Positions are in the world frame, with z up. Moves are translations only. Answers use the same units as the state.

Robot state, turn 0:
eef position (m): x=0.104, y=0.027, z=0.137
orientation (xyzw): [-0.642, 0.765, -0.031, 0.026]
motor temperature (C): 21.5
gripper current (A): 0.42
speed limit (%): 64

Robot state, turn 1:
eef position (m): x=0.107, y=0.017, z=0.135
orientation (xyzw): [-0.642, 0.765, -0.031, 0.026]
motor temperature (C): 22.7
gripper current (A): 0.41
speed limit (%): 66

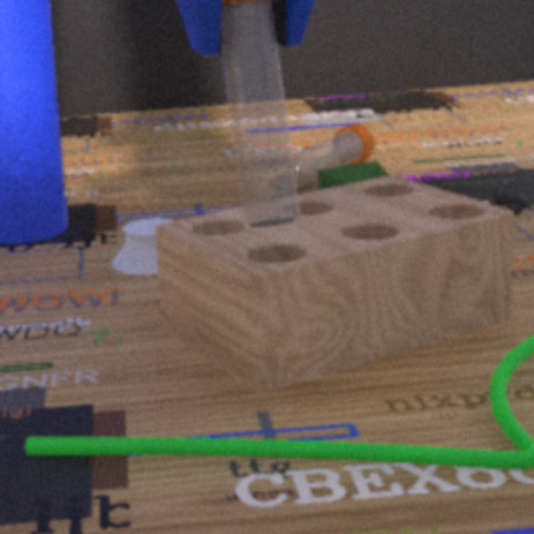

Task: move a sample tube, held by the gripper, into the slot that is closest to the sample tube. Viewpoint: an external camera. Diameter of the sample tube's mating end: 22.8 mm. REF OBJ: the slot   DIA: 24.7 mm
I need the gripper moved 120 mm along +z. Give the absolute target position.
x=0.107, y=0.017, z=0.255
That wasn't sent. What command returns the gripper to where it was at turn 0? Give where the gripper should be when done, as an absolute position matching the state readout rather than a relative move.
x=0.104, y=0.027, z=0.137
